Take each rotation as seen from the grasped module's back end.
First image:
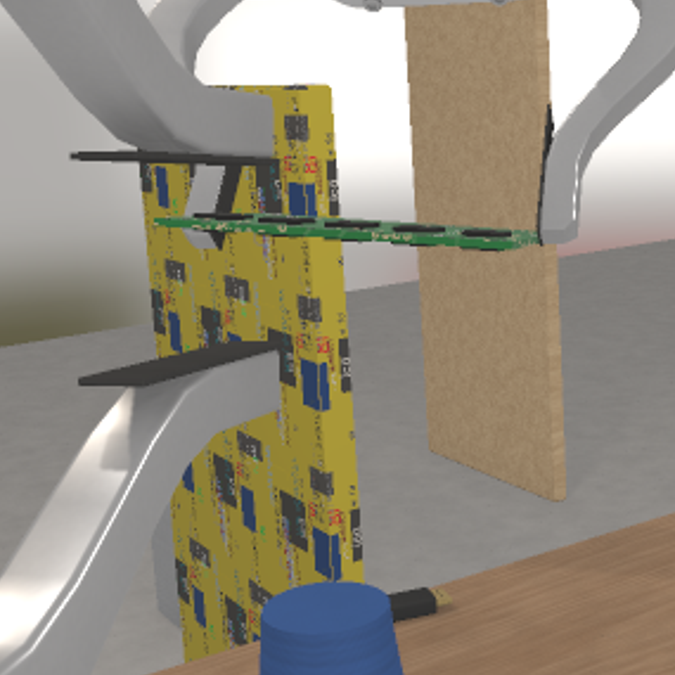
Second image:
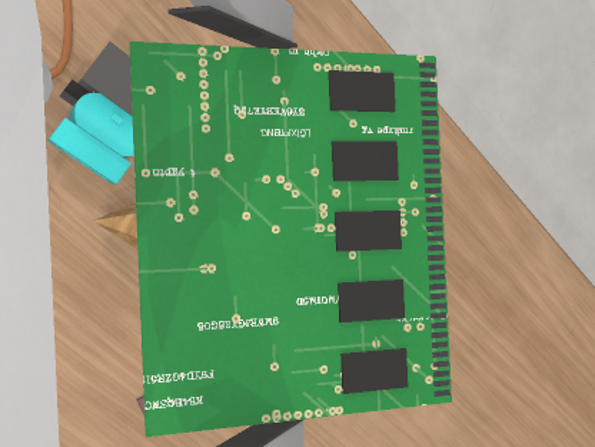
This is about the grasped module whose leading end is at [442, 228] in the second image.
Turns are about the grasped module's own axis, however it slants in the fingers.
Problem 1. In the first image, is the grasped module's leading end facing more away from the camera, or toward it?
toward
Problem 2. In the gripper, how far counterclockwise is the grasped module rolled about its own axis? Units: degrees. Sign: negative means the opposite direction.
5
